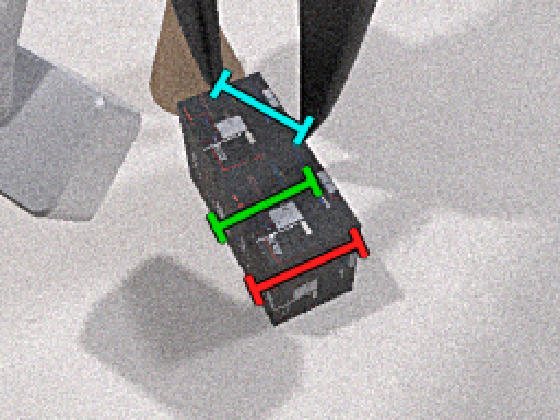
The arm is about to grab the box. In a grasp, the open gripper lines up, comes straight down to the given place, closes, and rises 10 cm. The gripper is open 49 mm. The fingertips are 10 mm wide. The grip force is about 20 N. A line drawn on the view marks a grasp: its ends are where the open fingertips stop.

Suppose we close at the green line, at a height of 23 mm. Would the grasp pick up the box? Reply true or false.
true
